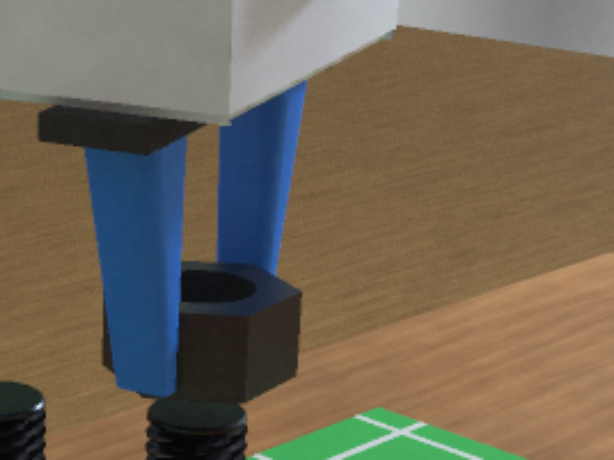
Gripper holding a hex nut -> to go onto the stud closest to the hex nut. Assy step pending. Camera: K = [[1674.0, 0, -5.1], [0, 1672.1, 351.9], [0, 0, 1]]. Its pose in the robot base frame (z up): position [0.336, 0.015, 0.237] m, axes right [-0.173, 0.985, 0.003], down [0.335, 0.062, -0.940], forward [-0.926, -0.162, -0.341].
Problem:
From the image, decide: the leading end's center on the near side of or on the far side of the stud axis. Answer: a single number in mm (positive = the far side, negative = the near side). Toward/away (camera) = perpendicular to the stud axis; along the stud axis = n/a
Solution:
0.1
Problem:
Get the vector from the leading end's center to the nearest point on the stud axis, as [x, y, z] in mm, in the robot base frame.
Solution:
[0.1, 0.2, 0.0]
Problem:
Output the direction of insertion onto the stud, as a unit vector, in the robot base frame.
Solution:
[0.00, 0.00, -1.00]
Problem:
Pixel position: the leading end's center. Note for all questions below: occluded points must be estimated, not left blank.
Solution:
[198, 371]
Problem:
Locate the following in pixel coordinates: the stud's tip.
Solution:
[197, 410]
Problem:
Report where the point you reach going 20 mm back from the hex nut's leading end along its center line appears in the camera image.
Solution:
[201, 288]
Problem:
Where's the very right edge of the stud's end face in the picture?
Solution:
[244, 412]
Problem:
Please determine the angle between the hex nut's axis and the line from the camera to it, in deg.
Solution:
69 degrees
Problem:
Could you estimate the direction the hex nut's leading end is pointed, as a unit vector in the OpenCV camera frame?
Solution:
[0.00, 0.94, 0.34]
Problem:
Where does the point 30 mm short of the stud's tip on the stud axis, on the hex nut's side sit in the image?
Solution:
[203, 286]
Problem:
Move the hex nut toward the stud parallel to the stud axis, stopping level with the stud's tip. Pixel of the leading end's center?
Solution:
[196, 410]
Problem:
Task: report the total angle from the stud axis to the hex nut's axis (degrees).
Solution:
0 degrees
